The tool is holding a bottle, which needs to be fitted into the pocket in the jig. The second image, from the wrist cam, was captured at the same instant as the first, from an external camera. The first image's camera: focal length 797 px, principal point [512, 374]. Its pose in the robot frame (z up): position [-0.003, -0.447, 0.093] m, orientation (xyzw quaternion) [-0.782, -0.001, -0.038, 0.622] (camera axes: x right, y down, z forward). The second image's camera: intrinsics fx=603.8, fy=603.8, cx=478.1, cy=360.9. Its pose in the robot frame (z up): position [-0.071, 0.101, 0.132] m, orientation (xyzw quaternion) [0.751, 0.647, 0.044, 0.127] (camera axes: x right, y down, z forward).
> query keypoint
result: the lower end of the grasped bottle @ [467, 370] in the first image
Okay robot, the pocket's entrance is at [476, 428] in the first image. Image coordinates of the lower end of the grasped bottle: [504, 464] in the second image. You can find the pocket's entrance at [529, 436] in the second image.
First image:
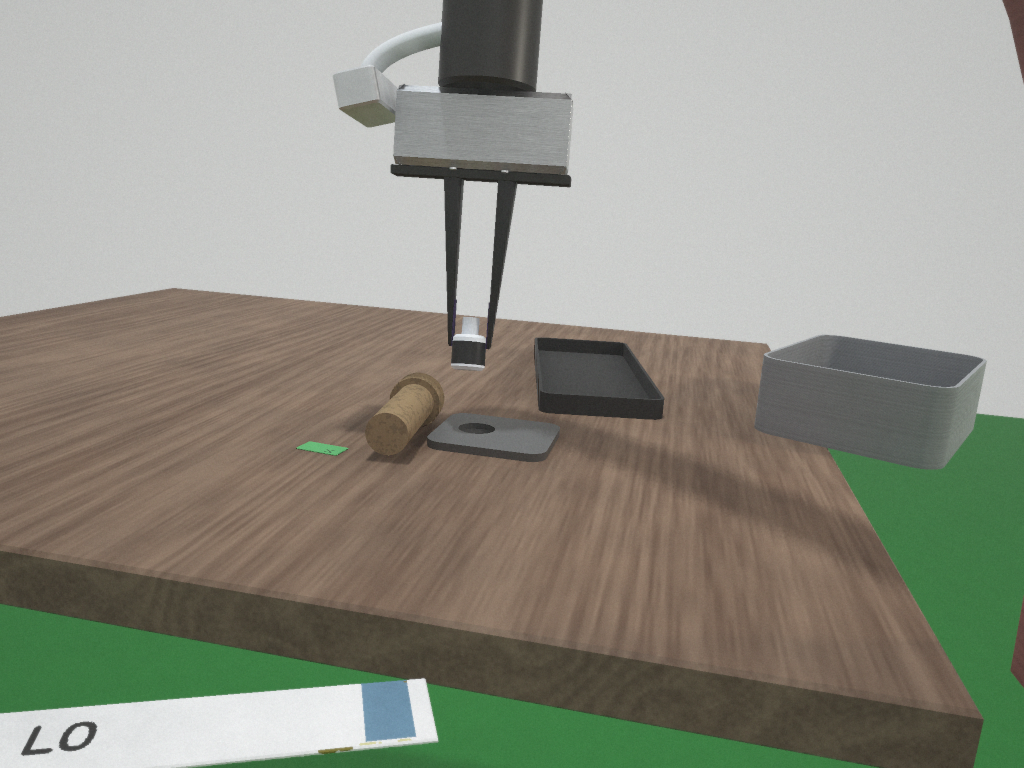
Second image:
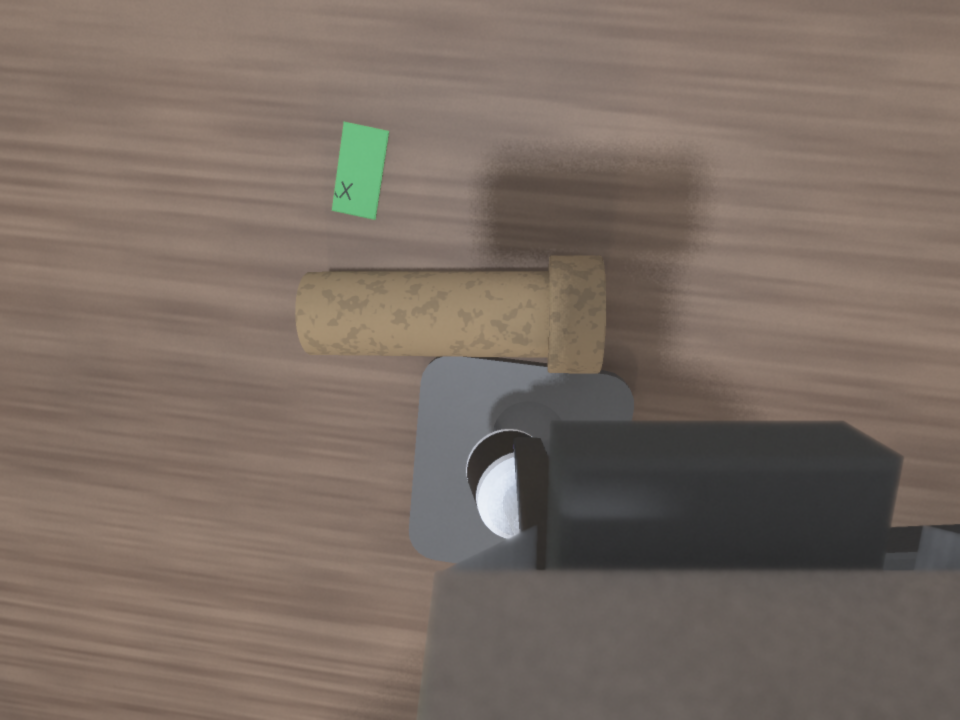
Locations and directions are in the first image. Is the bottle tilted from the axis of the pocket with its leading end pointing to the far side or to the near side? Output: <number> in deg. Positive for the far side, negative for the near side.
-15.4

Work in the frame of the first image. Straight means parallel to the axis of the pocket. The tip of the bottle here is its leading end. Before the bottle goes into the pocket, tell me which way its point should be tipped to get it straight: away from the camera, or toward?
Away

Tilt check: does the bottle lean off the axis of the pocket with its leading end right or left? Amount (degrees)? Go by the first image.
Left, 1.3 degrees

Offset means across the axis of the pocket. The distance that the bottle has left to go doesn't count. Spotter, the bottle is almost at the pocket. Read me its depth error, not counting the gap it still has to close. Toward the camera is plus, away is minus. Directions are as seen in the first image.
+5.1 mm

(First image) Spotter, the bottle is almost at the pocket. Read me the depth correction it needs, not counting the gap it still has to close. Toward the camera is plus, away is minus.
-5.1 mm
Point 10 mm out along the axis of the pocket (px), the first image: [477, 414]
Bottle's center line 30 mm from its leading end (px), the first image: [470, 326]
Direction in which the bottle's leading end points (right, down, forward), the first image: [-0.07, 1.00, -0.04]
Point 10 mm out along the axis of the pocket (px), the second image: [528, 446]
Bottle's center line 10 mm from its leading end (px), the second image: [512, 479]
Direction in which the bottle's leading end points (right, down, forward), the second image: [-0.17, -0.23, 0.96]
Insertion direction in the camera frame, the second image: [0.10, -0.25, 0.96]
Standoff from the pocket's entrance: 42.4 mm
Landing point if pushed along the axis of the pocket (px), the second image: [511, 415]
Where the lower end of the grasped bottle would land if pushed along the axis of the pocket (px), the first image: [464, 429]

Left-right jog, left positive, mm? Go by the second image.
-6.8 mm

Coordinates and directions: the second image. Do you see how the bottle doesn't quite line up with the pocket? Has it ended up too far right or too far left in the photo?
It's ended up too far left.

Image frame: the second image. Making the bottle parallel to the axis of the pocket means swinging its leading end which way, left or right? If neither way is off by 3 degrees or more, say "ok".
Right
